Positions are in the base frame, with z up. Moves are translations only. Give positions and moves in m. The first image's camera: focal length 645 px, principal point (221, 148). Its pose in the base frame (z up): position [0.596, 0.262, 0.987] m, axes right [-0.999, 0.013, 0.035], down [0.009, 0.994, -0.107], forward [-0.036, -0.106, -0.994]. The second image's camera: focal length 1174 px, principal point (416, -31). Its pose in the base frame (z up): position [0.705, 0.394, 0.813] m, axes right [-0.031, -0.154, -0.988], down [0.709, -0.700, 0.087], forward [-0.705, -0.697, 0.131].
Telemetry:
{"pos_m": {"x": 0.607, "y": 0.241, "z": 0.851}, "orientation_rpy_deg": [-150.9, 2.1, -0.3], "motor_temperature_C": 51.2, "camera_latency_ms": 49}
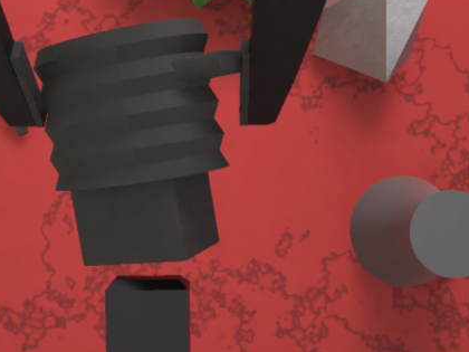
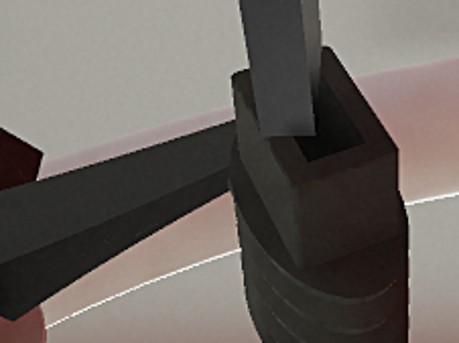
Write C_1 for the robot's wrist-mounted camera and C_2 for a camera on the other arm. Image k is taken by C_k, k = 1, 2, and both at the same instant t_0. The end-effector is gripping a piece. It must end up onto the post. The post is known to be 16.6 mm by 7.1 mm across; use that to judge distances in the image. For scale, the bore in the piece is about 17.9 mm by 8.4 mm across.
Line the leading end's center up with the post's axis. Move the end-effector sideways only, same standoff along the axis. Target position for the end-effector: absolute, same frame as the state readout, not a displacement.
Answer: {"x": 0.608, "y": 0.241, "z": 0.853}
